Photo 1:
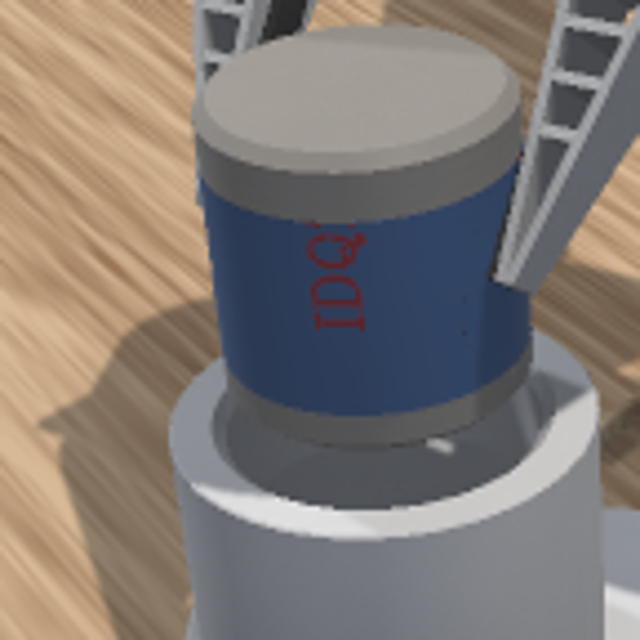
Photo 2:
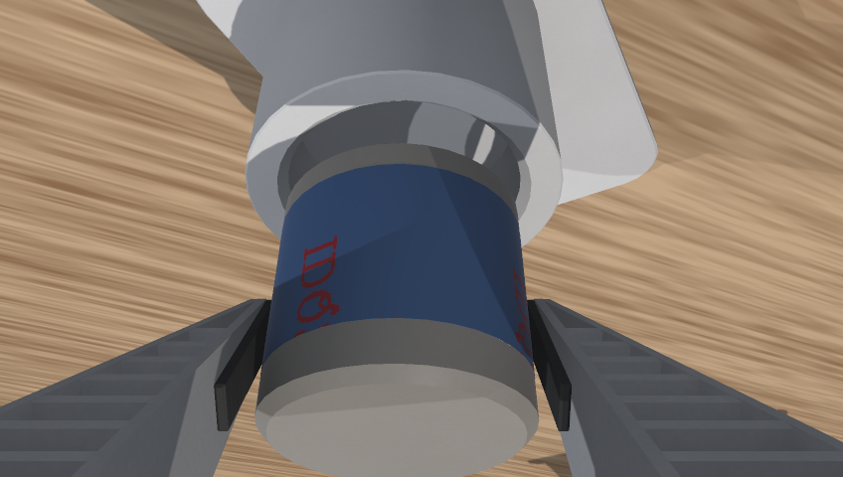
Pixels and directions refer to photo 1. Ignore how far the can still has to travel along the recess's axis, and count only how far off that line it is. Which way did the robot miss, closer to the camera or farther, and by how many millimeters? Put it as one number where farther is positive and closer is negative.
+1 mm
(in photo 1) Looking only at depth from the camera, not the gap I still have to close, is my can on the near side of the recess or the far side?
It's on the far side.
